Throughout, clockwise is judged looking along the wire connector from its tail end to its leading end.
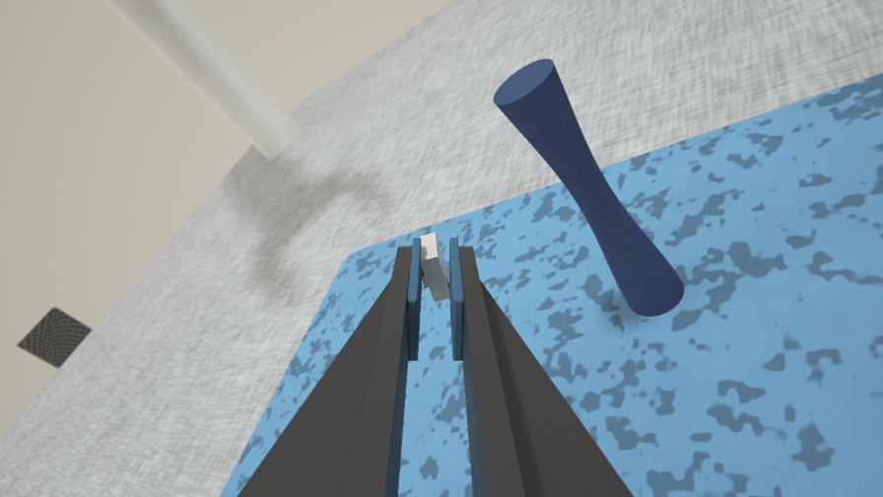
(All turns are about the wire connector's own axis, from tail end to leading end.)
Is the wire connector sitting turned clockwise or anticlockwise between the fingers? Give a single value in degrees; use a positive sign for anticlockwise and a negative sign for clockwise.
16
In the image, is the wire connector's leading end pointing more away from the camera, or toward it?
away
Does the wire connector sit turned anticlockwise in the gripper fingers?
yes
